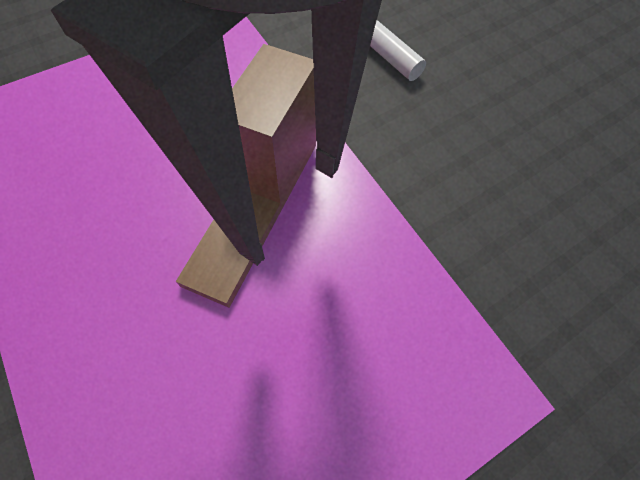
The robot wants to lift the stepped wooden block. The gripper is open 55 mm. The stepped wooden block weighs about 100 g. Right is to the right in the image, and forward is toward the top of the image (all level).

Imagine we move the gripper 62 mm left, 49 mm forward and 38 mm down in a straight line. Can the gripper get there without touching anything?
No
